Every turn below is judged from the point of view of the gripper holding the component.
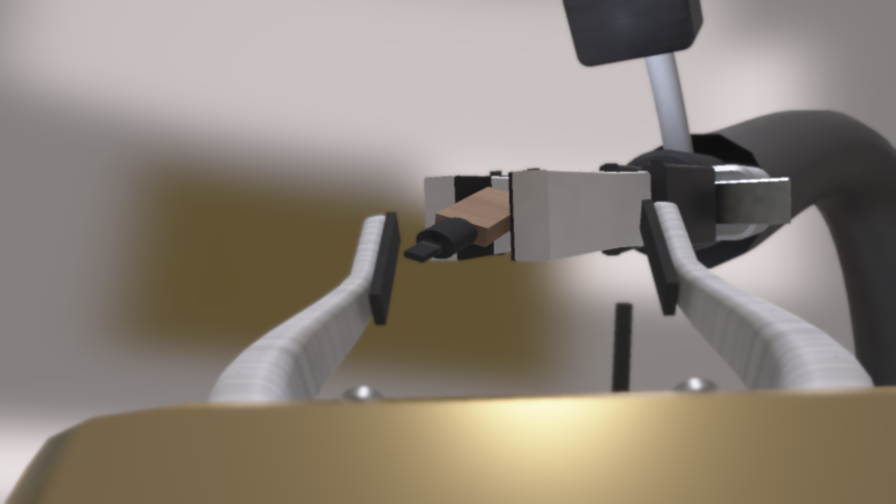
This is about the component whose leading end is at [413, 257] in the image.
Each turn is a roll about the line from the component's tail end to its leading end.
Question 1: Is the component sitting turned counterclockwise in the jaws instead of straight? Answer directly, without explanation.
yes
